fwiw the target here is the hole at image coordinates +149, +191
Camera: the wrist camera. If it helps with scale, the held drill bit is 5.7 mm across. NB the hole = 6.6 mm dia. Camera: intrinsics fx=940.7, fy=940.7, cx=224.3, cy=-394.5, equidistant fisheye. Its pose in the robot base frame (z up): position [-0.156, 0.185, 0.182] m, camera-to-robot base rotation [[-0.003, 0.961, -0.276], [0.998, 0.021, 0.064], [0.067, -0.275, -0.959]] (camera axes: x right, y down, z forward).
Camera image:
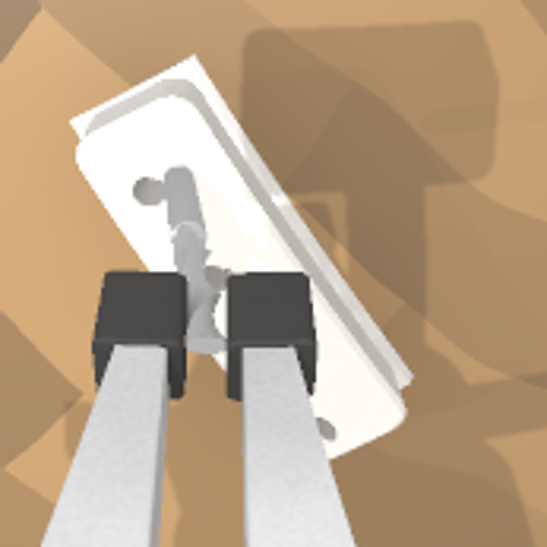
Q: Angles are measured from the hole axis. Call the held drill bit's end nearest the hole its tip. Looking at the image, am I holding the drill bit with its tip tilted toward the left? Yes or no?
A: Yes
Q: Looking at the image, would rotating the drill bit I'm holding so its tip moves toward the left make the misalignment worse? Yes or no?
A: Yes
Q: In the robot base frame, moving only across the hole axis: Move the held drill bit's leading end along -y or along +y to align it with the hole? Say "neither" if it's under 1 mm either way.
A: -y
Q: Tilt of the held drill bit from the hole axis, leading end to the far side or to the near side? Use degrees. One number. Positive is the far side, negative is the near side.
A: 1
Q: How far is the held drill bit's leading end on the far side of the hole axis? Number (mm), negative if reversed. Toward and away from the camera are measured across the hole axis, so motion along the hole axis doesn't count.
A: -6
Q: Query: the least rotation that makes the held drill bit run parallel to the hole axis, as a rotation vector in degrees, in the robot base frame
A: [6, 0, 0]
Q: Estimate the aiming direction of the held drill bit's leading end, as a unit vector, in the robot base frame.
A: [-0.04, -0.04, -1.00]
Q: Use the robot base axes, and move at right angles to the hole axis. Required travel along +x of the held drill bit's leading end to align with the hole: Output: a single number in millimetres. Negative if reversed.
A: 6
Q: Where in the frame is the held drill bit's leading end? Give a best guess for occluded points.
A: (178, 178)
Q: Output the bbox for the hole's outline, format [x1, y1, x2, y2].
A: [132, 176, 167, 206]
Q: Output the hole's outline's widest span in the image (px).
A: 35
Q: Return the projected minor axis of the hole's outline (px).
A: 30
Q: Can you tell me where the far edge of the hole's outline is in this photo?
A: (147, 206)
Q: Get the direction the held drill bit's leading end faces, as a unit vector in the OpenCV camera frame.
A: [-0.11, 0.24, 0.97]
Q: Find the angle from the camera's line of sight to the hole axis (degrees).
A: 22
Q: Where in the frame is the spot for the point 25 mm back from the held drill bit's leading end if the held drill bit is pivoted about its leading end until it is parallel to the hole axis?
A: (170, 232)
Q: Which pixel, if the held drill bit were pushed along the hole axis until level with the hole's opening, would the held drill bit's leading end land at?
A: (179, 166)
